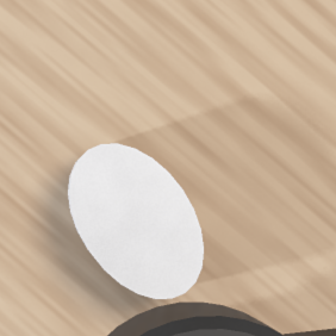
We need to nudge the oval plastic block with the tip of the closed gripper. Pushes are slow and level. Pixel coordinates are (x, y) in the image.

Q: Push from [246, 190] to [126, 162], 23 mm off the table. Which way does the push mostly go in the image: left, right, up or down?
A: left

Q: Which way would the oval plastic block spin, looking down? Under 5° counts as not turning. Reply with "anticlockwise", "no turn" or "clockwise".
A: anticlockwise
